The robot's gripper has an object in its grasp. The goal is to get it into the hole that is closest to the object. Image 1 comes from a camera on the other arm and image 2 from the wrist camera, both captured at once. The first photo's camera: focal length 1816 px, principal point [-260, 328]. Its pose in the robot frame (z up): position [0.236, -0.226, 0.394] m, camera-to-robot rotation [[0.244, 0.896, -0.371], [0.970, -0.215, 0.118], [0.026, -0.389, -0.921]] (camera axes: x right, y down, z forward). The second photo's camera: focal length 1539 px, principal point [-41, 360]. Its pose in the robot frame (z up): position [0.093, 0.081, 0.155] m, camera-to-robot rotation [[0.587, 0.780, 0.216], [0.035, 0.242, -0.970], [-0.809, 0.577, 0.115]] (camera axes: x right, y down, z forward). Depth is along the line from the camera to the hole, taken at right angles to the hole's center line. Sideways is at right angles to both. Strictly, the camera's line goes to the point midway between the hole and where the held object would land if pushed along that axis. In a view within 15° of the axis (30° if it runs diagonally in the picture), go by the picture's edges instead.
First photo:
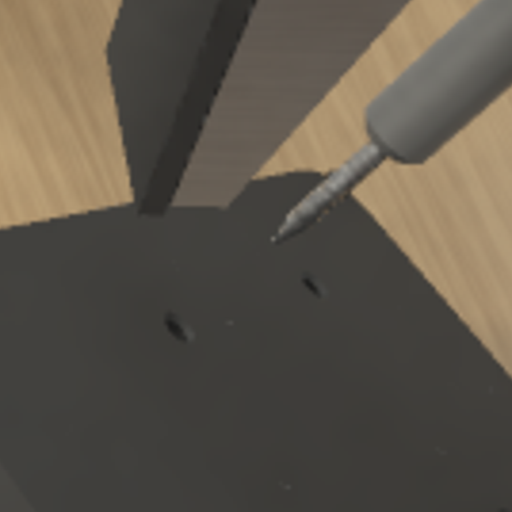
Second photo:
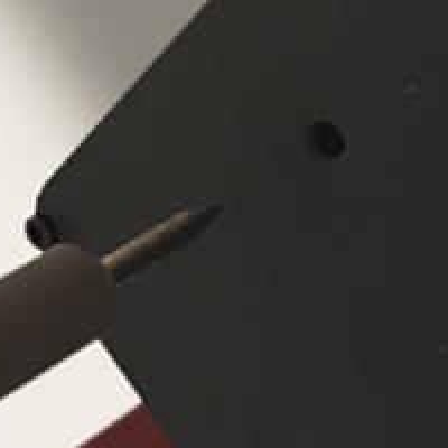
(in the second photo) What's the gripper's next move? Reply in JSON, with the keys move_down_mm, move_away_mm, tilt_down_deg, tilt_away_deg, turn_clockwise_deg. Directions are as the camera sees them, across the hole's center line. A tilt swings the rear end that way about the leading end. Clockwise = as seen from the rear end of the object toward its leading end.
{"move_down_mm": 0.0, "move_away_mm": 0.1, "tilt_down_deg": 0, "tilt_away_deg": 0, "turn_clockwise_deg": 0}
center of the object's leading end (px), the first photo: [273, 244]
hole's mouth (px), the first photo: [179, 327]
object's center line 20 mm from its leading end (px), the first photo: [367, 159]
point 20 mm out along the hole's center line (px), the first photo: [265, 250]
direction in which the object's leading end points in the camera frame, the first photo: [-0.54, 0.61, 0.58]
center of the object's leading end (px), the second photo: [221, 206]
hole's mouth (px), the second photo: [325, 143]
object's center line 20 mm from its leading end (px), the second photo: [112, 271]
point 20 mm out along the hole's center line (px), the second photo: [228, 202]
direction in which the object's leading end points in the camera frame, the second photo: [0.73, -0.44, 0.52]
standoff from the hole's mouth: 21.5 mm
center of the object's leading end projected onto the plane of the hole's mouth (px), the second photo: [326, 143]
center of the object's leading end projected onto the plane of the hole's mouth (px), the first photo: [179, 327]
